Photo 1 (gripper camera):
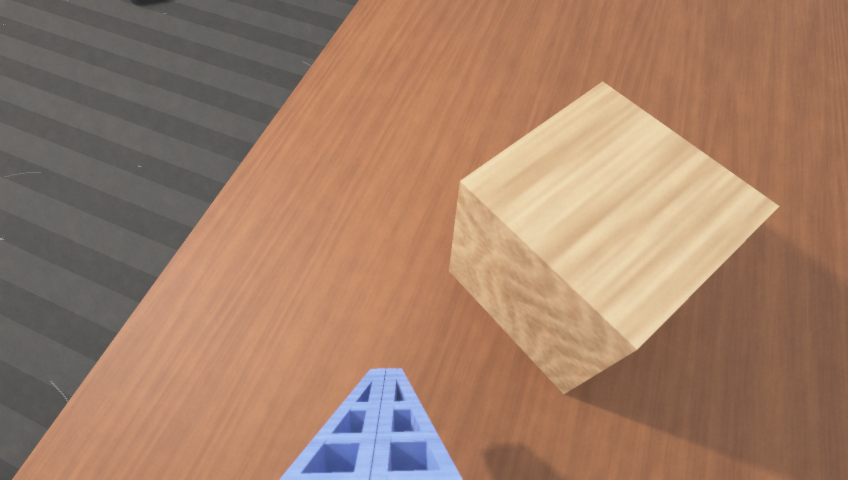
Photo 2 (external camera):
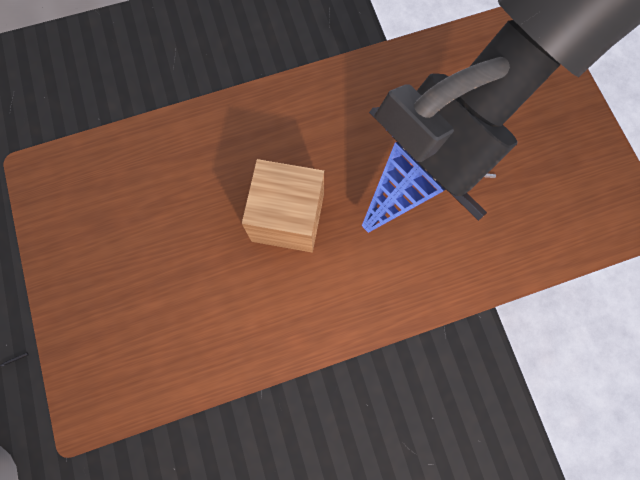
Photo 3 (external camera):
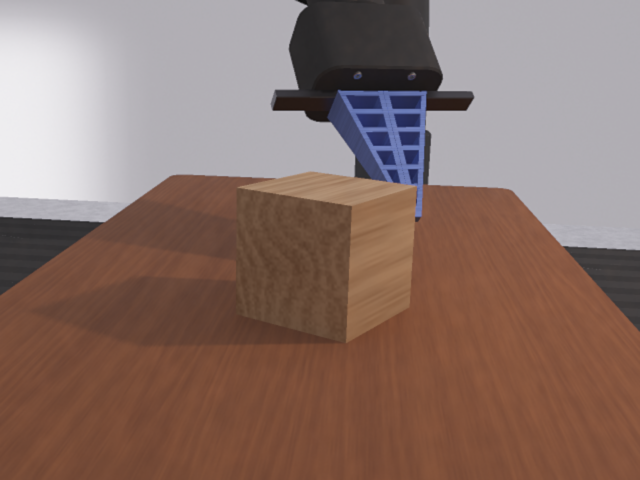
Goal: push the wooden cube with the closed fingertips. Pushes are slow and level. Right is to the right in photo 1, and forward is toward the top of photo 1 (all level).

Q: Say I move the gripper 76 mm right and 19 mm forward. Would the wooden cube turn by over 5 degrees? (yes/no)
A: yes
